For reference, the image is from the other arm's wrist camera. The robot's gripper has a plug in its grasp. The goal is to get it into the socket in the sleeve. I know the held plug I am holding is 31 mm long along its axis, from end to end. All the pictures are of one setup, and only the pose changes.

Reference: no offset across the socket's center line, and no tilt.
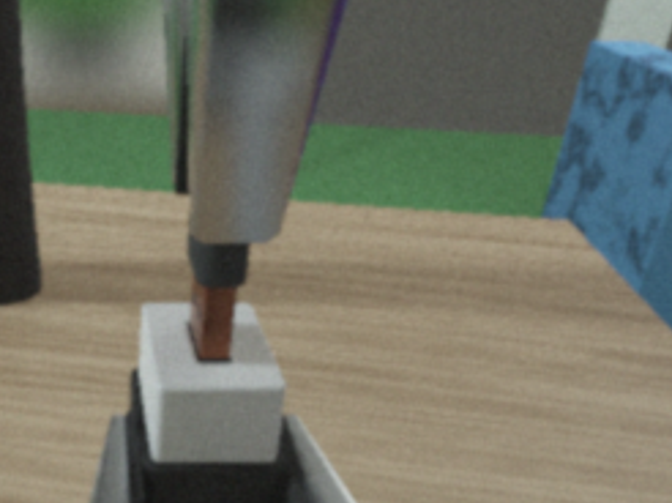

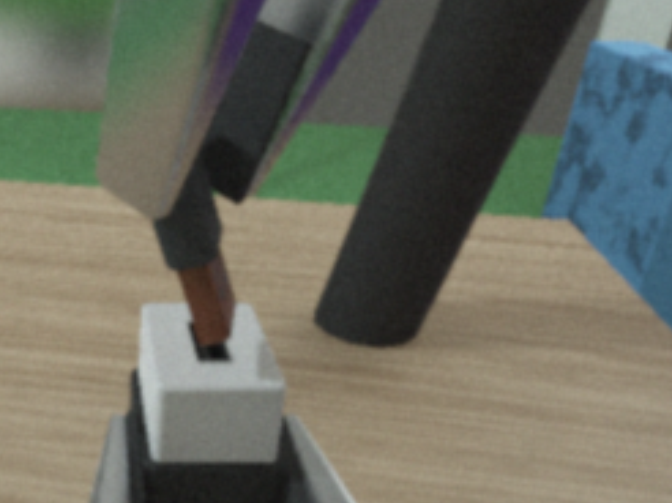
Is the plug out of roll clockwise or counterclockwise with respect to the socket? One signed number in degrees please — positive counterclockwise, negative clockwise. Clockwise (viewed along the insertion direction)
-14

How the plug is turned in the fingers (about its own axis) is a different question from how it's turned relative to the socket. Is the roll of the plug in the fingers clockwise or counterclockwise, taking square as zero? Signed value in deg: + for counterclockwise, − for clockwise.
25

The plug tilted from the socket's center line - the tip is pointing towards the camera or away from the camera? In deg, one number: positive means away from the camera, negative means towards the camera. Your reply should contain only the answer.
-1
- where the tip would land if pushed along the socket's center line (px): x=216, y=356
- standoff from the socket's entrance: 5.6 mm

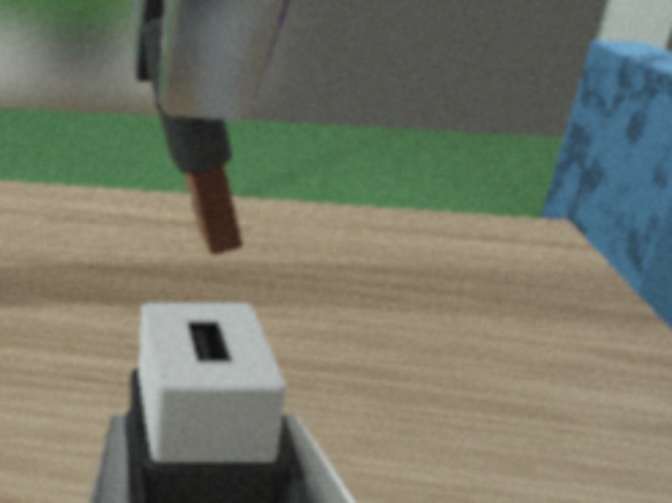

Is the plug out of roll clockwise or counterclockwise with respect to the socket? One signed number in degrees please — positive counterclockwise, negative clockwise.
1

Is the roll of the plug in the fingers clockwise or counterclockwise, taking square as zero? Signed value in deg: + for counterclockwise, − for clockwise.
-2

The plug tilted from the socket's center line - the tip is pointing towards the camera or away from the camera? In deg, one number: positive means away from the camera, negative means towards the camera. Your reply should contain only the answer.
-3
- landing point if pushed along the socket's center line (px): x=210, y=347
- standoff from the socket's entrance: 17.6 mm

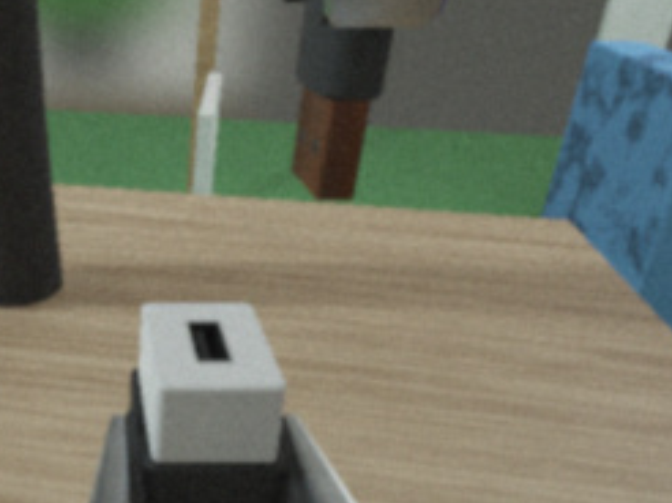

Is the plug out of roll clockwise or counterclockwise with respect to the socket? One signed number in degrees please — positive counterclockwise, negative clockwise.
0

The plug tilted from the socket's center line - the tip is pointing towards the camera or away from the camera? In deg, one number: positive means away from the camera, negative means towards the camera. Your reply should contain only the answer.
-2
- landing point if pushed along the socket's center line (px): x=290, y=382
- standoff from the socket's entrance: 29.1 mm

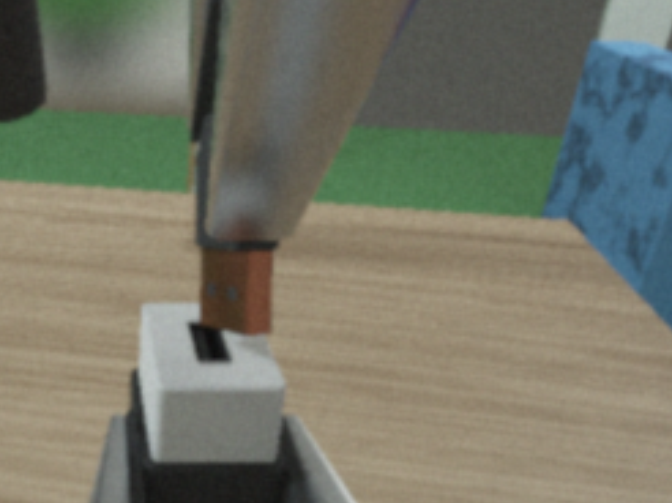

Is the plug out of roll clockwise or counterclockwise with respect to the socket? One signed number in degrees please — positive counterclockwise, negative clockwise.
23

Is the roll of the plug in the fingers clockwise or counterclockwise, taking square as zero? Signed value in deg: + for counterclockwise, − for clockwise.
23

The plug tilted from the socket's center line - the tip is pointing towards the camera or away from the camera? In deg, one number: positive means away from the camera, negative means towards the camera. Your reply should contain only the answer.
-20
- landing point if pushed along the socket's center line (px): x=231, y=356
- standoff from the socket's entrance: 4.5 mm

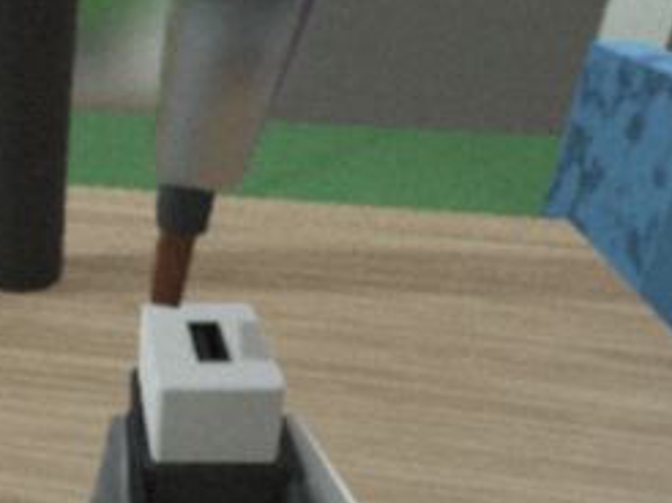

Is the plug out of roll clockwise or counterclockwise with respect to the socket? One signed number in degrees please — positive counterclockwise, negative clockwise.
-6

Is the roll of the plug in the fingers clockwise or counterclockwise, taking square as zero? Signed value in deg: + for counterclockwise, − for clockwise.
0

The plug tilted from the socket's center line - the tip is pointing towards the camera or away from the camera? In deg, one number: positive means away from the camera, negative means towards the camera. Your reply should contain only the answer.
2
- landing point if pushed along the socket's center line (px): x=162, y=334
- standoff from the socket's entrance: 8.1 mm

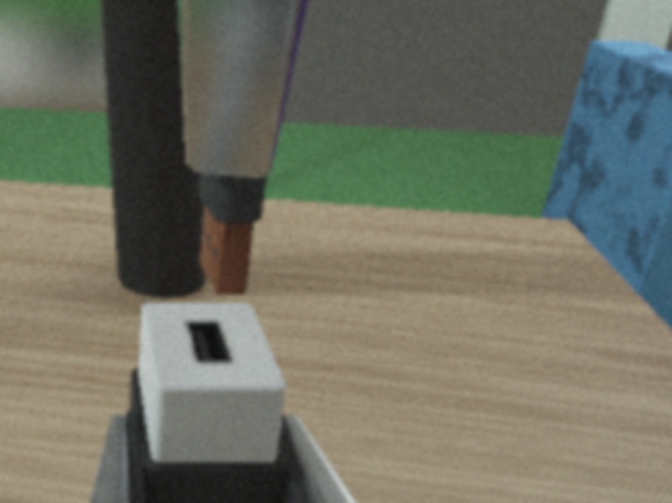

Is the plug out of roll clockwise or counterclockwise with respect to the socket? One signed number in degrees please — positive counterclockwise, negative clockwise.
4

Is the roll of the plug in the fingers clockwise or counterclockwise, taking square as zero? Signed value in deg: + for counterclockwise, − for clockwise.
20

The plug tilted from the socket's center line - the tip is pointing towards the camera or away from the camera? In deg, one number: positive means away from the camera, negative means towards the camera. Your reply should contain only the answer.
0
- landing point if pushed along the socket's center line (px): x=218, y=316
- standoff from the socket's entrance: 6.8 mm

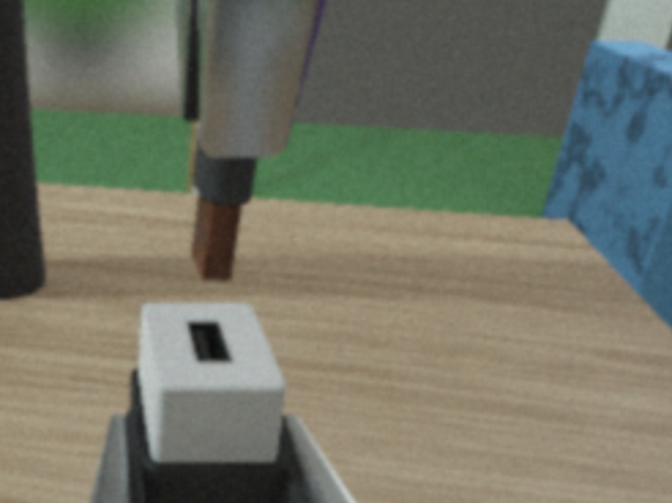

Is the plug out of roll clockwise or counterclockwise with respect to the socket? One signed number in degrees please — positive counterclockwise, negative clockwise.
0

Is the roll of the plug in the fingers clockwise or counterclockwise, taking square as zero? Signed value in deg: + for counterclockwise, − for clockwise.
0

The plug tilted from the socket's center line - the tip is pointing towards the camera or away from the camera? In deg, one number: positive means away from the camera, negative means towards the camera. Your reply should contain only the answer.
-6
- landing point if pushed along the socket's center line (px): x=205, y=318
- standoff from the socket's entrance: 9.1 mm
